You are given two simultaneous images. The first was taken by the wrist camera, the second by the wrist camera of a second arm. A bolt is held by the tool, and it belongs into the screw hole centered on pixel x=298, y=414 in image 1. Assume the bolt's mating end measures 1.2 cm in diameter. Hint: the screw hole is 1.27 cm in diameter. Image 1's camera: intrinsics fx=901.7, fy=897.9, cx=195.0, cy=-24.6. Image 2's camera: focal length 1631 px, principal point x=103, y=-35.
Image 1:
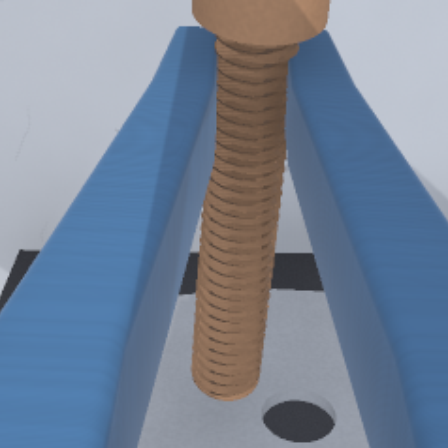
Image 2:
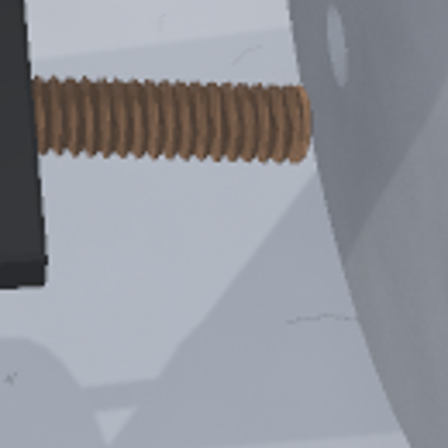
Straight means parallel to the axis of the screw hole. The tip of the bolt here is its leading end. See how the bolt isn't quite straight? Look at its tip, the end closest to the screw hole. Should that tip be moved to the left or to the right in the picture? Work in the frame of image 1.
Right
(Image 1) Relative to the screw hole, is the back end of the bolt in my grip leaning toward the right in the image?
Yes
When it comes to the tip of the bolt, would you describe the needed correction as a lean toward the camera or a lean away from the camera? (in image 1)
Toward
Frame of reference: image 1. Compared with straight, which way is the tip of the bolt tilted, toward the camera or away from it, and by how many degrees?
Away from the camera, 10°
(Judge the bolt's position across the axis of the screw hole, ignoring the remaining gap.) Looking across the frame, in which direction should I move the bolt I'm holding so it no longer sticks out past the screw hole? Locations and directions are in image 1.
To the right.
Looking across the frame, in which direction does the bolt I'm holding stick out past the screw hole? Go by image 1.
To the left.
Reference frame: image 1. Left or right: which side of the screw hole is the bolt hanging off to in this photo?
left
